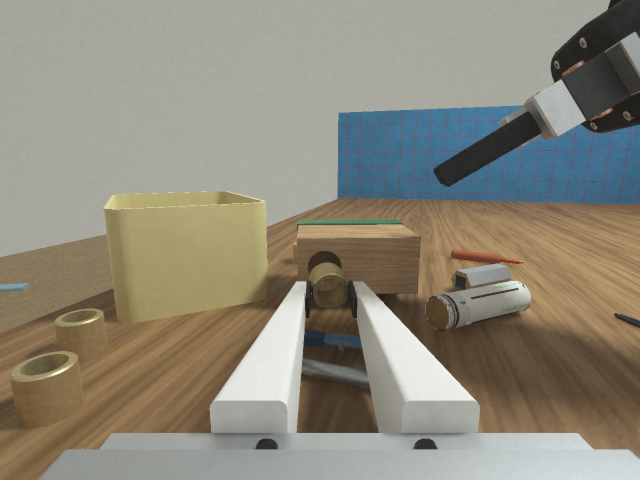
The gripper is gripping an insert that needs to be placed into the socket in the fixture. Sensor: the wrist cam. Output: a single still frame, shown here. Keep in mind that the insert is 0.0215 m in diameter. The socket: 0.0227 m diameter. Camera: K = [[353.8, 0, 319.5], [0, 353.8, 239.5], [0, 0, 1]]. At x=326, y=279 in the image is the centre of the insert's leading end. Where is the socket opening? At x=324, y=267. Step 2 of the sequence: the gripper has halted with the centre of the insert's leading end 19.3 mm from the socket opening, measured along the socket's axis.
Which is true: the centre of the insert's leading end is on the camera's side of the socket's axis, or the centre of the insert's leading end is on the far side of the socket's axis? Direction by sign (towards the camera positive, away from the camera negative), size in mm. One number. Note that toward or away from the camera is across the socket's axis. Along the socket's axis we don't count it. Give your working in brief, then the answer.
Leading end at x=326, y=279, socket at x=324, y=267
Gap along the axis ≈ 19.3 mm
Pushed straight in, it lands at x=324, y=270
Its miss has a component of 2.8 px away from the camera
Scale that way ≈ 1.44 px/mm
Offset = 2.8 / 1.44 = 1.9 mm
=> -1.9
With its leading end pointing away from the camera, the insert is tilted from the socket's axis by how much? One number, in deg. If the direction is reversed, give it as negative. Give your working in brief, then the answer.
Leading end at x=326, y=279
20 mm back along its center line: x=330, y=291
If it were straight, that would be at x=328, y=290
The difference has a component of 2.1 px away from the camera
At about 1.7 px/mm, that's 2.1 / 1.7 = 1.2 mm
Its tail end leans asin(1.2 / 20) = 3° that way, so its leading end points towards the camera
=> -3
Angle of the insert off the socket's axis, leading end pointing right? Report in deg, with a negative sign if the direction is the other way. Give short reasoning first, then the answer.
Leading end at x=326, y=279
20 mm back along its center line: x=330, y=291
If it were straight, that would be at x=328, y=290
The difference has a component of 2.3 px right
At about 1.79 px/mm, that's 2.3 / 1.79 = 1.3 mm
Its tail end leans asin(1.3 / 20) = 4° that way, so its leading end points left
=> -4
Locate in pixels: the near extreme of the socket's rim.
x=321, y=251
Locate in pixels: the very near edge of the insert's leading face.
x=323, y=262
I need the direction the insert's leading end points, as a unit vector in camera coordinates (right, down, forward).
[-0.11, -0.25, 0.96]
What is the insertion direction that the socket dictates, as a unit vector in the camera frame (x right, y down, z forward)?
[-0.04, -0.20, 0.98]
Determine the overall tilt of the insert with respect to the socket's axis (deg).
5°
